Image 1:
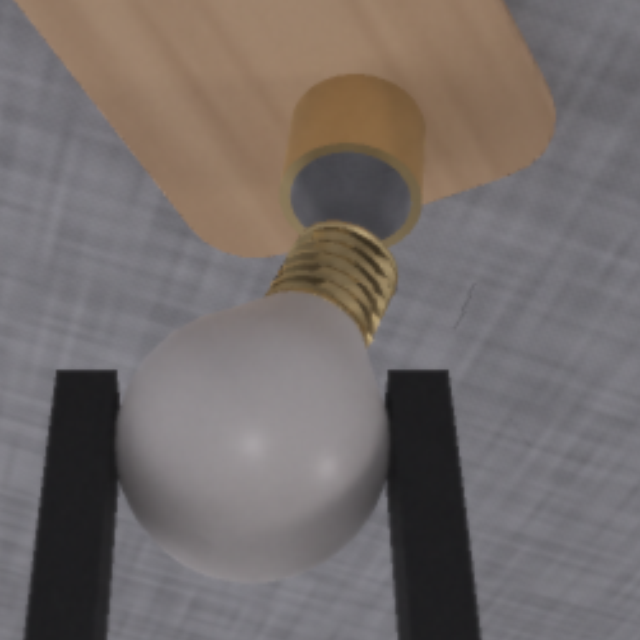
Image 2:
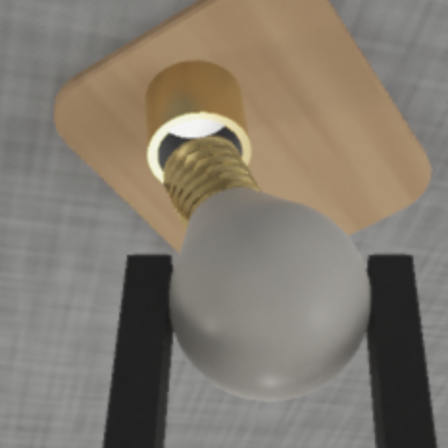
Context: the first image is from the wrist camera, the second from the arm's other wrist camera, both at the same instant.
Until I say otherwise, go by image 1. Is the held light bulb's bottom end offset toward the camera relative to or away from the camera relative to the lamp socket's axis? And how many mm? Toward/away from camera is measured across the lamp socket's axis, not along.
away, 4 mm

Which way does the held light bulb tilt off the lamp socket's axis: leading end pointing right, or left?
right

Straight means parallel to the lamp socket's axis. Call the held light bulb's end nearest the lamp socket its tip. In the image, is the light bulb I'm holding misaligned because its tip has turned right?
Yes

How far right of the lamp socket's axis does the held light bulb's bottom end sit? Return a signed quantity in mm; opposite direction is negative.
0
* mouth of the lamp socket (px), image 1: [350, 200]
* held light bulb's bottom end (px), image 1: [347, 262]
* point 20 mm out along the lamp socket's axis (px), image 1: [338, 310]
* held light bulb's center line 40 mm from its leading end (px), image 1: [222, 502]
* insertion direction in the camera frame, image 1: [0.12, -0.75, 0.65]
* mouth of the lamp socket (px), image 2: [199, 154]
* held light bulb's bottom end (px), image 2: [200, 167]
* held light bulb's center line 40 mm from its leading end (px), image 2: [291, 341]
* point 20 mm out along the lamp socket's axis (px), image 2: [209, 235]
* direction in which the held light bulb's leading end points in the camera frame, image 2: [-0.37, -0.70, 0.61]
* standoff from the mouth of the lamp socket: 8 mm
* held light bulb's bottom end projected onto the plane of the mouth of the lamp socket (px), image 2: [197, 138]
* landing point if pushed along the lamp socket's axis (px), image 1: [351, 223]
